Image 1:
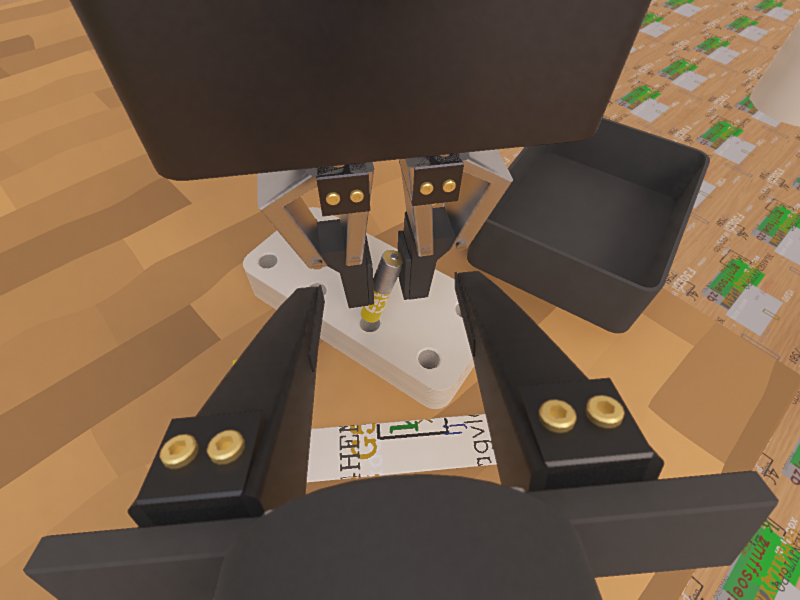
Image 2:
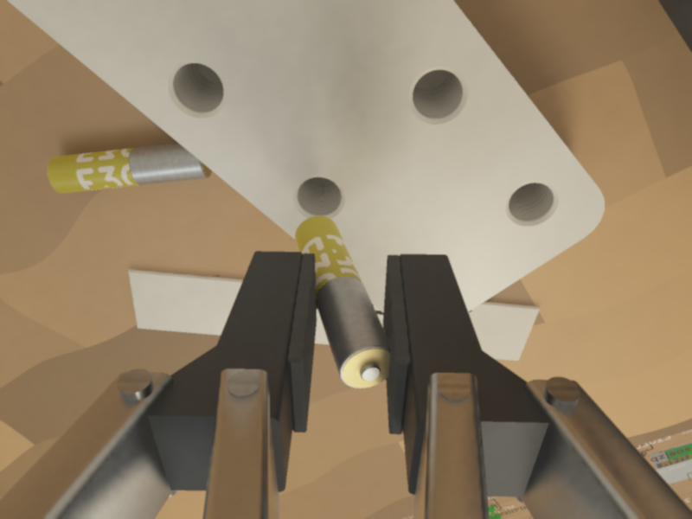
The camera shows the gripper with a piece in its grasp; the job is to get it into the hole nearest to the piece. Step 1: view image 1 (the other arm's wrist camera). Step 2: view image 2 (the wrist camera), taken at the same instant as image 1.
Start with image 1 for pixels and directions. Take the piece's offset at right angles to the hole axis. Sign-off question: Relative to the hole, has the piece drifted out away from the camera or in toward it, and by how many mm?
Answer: In toward the camera, 2.9 mm
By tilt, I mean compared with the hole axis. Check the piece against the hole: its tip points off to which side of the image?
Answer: Left
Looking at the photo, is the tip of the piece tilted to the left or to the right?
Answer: To the left.
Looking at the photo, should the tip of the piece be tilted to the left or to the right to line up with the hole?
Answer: To the right.
